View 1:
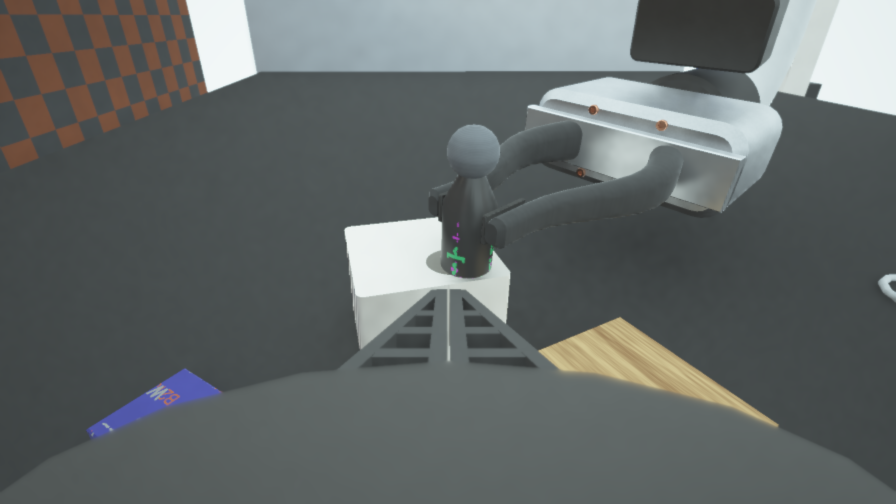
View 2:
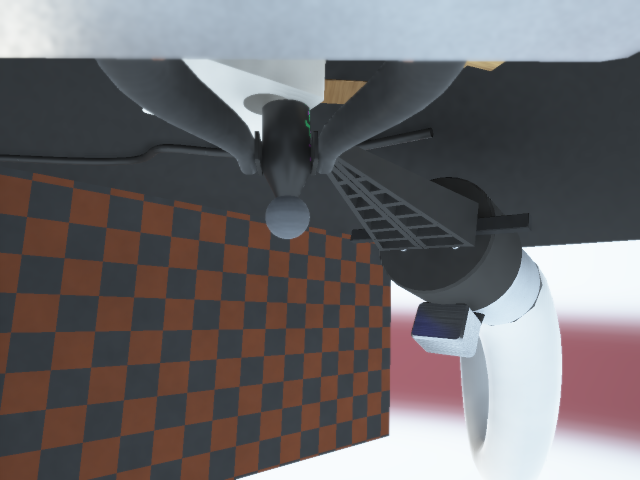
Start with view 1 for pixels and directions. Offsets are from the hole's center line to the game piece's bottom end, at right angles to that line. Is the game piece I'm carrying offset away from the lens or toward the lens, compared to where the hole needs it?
It's offset toward the lens.
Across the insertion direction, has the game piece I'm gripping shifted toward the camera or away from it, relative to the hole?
It has shifted toward the camera.
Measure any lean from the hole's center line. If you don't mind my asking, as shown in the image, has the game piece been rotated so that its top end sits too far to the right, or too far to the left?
Its top end sits 2° too far to the right.
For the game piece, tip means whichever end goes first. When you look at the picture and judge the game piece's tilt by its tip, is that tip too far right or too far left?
The tip is too far left.
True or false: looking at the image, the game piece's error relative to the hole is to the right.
True
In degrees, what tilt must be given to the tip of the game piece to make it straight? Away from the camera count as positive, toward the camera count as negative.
-3°
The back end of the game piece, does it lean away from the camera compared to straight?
No
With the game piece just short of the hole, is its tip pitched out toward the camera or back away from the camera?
Back away from the camera
